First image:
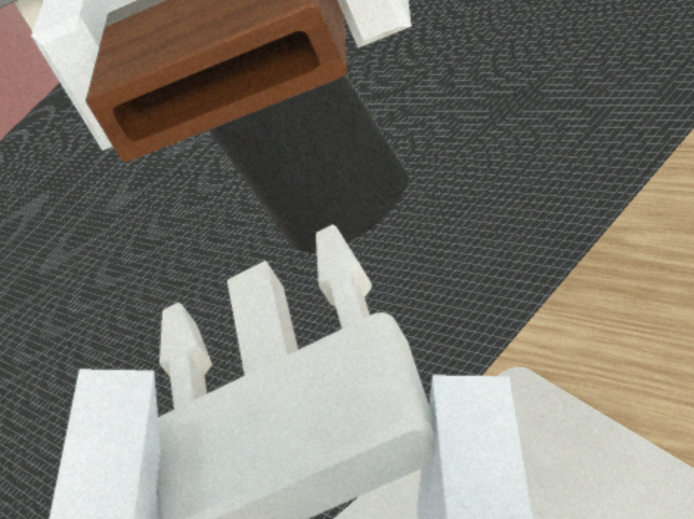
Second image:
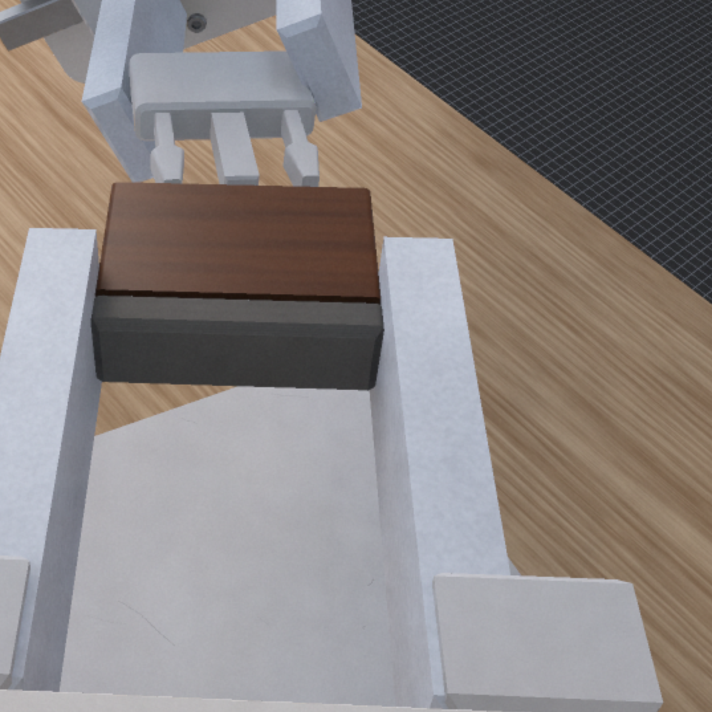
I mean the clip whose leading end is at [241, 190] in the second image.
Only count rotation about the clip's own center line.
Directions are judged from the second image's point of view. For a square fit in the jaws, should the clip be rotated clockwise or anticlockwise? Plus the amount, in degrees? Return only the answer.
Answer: 27° anticlockwise
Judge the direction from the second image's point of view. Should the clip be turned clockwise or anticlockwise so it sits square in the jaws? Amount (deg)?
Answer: 27° anticlockwise
